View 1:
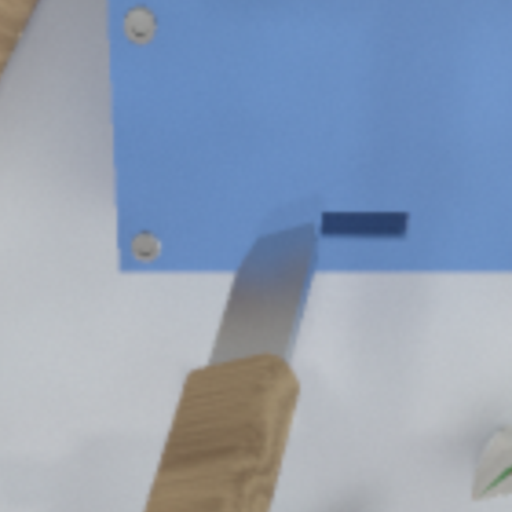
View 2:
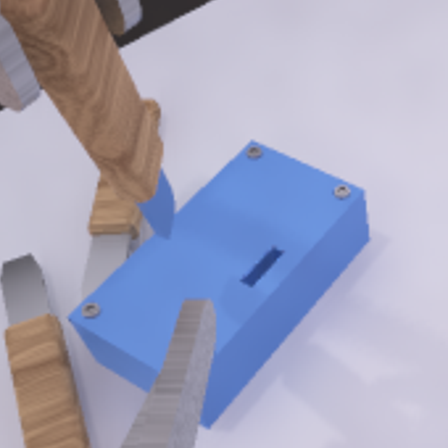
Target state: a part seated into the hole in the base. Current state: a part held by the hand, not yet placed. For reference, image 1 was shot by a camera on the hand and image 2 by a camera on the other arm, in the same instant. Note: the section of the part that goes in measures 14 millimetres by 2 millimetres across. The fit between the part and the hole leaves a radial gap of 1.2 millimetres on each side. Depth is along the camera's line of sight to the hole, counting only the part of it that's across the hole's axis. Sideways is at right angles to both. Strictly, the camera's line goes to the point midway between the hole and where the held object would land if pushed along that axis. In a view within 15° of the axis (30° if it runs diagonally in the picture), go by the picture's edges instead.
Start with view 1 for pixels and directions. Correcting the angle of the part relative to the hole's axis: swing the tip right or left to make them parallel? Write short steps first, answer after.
Tip at (285, 232)
50 mm back along its center line: (220, 462)
If it were straight, that would be at (308, 394)
The difference has a component of 106.1 px left
At about 7.07 px/mm, that's 106.1 / 7.07 = 15.0 mm
Its rear end leans asin(15.0 / 50) = 17° that way, so its tip points right
So: Left

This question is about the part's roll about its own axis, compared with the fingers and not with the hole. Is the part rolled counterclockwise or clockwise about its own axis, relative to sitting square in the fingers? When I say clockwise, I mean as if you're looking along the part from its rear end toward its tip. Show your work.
Across its tip, its midline runs from (258, 239) to (313, 224)
Square in the fingers, that would run from (255, 227) to (315, 237)
So it's rolled about 29° counterclockwise
So: Counterclockwise

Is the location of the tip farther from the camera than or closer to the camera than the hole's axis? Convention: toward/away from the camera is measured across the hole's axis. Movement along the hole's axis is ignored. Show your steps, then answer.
View 1: tip at (285, 232), hole at (363, 225)
View 2: tip at (170, 223), hole at (262, 265)
Let g be the gap along the axis, d the offset away from view 1's camera, and s the offset to the right in view 1
s ≈ -13.6 mm
In view 1 it looks -3.1 mm out along the axis: 0.43 g + 0.9 d + 0.06 s = -3.1
In view 2 it looks 18.3 mm out along the axis: 0.66 g - 0.42 d + 0.62 s = 18.3
Solving: g = 29.8 mm, d = -16.8 mm
So: Closer

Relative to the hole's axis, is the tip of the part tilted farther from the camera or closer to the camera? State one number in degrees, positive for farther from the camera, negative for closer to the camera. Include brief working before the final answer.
Tip at (285, 232)
50 mm back along its center line: (220, 462)
If it were straight, that would be at (308, 394)
The difference has a component of 57.3 px farther from the camera
At about 6.05 px/mm, that's 57.3 / 6.05 = 9.5 mm
Its rear end leans asin(9.5 / 50) = 11° that way, so its tip points closer to the camera
So: -11

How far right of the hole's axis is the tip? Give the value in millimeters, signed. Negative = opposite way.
-13.6

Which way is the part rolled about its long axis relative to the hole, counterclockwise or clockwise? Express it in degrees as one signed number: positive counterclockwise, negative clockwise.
27

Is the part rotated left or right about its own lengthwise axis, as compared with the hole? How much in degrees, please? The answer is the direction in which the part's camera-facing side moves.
Left, 27°
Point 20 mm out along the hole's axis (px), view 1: (376, 274)
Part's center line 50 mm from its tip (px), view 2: (121, 136)
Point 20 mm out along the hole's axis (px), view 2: (250, 223)
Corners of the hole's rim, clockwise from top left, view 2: (272, 246), (283, 251), (252, 285), (241, 280)
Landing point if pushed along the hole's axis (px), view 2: (197, 287)
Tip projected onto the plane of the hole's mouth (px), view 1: (275, 160)
